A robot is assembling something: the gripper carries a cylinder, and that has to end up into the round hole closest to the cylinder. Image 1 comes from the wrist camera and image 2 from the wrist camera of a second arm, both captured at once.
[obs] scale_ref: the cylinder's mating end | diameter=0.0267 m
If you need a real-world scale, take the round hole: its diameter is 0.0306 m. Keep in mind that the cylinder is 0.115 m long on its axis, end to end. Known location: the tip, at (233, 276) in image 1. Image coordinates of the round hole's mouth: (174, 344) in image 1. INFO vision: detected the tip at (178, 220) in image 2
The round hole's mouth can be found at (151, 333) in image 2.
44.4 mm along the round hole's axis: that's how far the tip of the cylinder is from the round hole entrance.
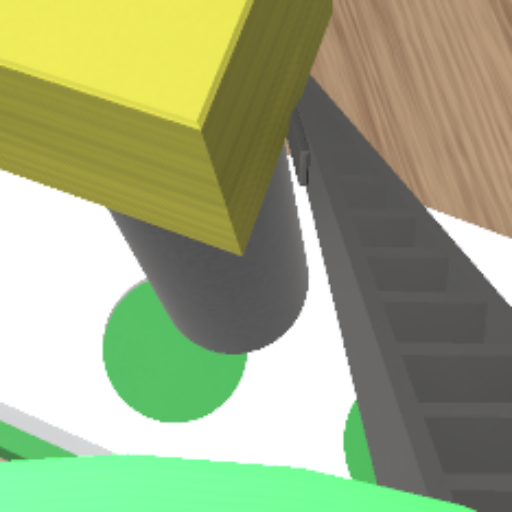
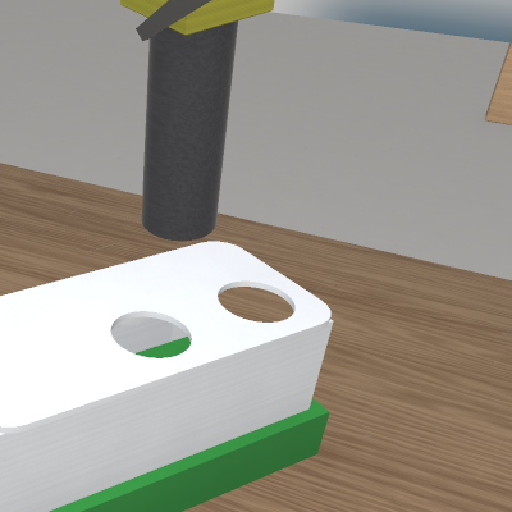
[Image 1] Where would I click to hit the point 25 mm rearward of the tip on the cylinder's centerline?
(216, 230)

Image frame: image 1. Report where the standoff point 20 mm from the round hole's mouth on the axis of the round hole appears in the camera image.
(173, 319)

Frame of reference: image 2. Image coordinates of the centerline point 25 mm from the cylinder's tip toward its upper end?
(183, 160)

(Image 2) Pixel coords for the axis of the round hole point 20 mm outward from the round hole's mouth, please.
(157, 289)

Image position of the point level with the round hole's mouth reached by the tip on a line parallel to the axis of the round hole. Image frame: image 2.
(163, 320)

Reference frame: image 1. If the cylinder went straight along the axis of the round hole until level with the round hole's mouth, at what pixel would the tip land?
(227, 339)

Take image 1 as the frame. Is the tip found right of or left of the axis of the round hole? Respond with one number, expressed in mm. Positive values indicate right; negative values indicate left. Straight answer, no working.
11

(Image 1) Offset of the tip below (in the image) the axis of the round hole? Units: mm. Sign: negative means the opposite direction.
-1

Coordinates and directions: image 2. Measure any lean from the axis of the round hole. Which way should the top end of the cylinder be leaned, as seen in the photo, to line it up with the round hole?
Right

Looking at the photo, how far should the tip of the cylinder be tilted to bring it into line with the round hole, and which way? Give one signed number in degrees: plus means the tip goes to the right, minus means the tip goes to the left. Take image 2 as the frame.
-3°

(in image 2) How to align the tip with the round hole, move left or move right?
Left
